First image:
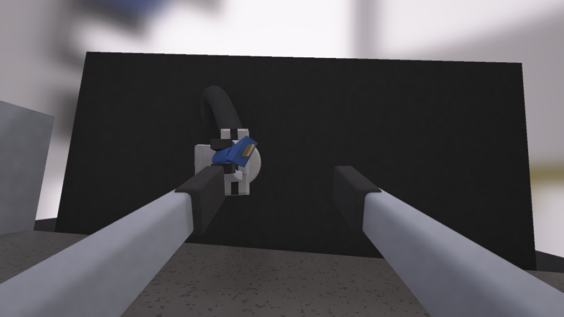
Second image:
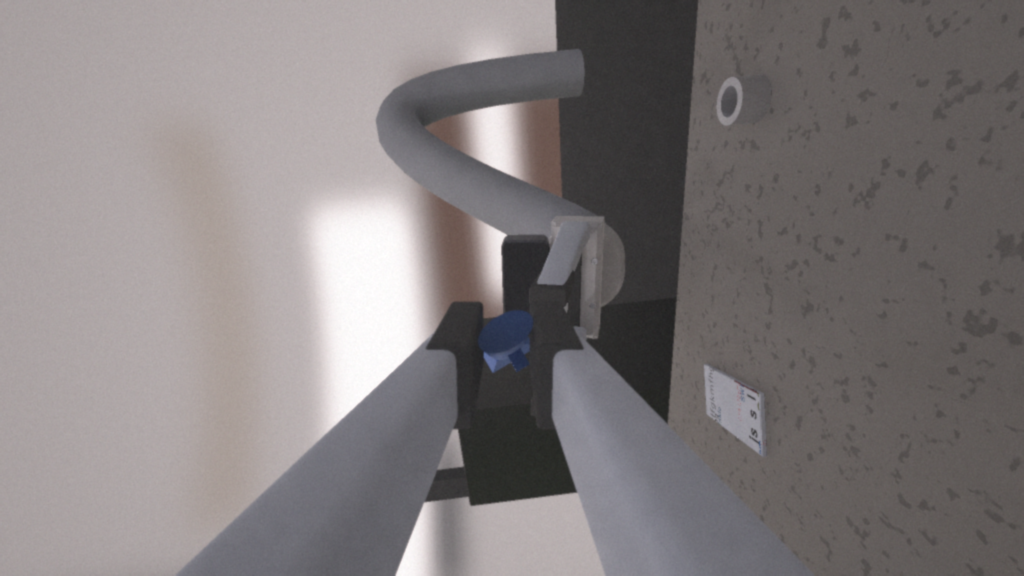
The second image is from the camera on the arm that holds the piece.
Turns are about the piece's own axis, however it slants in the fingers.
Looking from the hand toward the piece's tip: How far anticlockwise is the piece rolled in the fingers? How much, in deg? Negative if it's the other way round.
31
